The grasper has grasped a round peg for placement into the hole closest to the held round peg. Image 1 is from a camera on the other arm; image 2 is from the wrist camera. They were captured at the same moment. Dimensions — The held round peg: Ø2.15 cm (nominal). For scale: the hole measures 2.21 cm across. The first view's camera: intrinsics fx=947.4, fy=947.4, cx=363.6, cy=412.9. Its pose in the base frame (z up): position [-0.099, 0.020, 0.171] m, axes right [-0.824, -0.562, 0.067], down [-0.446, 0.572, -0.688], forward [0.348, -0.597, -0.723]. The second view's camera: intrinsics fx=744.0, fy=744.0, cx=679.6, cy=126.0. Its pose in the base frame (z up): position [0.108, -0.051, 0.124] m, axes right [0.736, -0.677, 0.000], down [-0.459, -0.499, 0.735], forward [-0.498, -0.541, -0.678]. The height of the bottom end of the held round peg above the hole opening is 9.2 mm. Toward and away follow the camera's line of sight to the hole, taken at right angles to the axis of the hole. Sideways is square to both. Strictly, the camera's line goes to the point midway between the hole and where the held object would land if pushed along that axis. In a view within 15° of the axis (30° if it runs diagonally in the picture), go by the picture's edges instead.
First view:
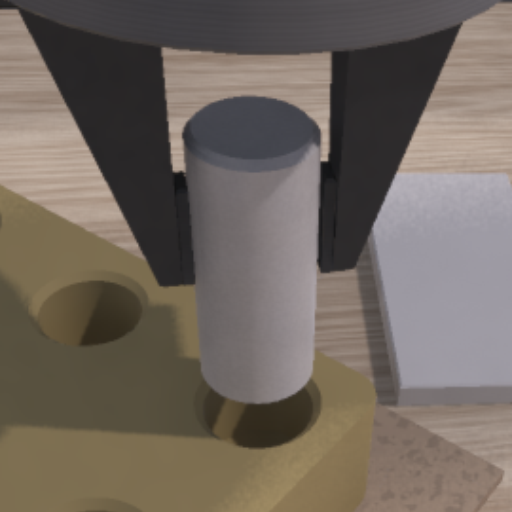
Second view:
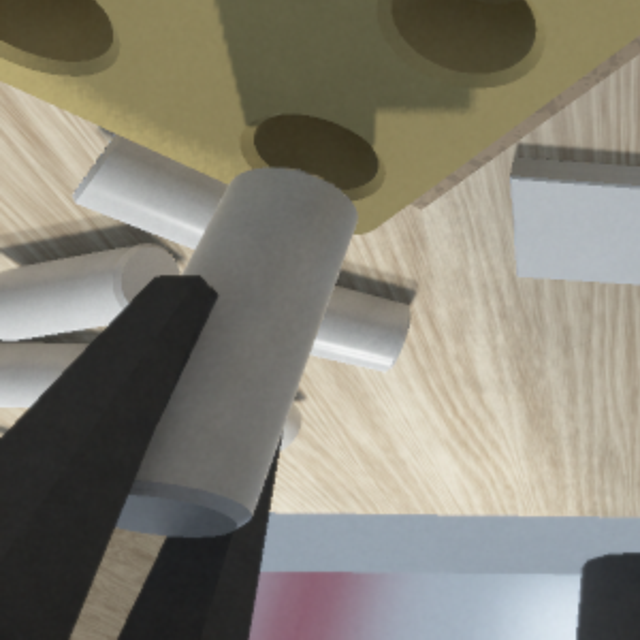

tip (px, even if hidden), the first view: (257, 368)
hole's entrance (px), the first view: (258, 401)
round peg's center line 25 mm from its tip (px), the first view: (255, 264)
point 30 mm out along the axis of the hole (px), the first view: (255, 283)
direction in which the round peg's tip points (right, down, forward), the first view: [-0.07, 0.69, 0.72]
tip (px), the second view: (296, 200)
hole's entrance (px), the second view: (314, 161)
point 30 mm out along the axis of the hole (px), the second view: (251, 305)
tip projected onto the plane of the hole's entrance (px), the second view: (314, 161)
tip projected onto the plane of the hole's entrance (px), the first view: (258, 401)
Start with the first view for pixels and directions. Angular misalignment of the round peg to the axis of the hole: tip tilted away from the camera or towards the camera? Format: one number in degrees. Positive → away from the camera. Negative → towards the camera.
0
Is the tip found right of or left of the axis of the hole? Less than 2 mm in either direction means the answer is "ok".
ok
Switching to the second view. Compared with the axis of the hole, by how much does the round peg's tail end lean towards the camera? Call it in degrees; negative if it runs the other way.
0
